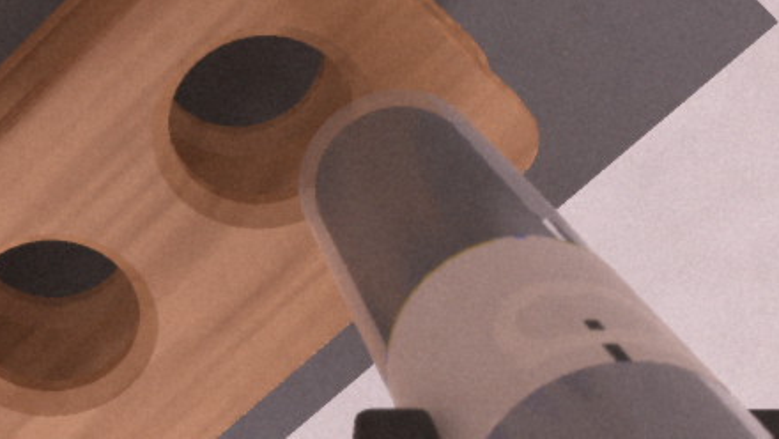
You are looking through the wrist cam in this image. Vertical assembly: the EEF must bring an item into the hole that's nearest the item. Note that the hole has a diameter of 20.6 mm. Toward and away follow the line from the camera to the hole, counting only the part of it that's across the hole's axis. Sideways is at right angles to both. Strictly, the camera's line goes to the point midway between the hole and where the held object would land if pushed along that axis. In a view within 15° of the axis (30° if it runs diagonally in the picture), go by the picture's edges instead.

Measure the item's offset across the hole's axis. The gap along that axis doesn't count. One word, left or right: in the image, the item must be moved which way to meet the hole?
left

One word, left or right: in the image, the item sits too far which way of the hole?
right

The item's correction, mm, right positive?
-10.4 mm

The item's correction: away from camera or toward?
Toward the camera.

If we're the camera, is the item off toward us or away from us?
away from us

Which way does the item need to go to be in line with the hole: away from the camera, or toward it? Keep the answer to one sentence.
It needs to go toward the camera.

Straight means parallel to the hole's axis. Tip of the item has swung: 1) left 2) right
1

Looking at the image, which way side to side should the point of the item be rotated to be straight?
Right

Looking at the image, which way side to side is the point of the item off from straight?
Left

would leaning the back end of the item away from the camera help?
yes

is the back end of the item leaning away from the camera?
no
